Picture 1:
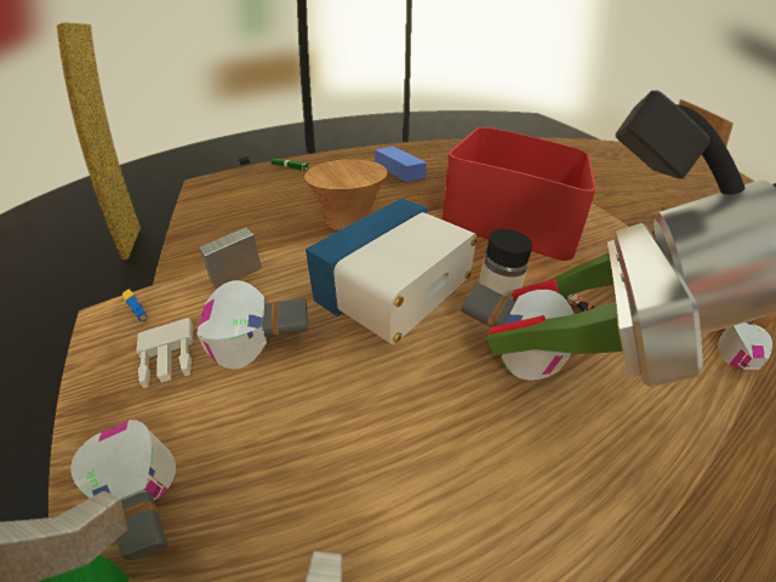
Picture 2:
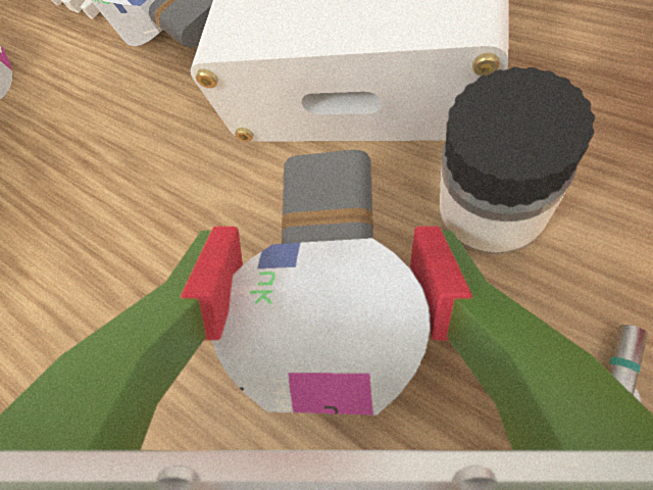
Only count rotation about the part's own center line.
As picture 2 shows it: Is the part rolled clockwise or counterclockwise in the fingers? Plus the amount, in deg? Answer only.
Counterclockwise, 13 deg
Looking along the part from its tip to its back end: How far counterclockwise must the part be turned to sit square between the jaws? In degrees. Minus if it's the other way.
13
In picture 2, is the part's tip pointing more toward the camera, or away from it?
Away
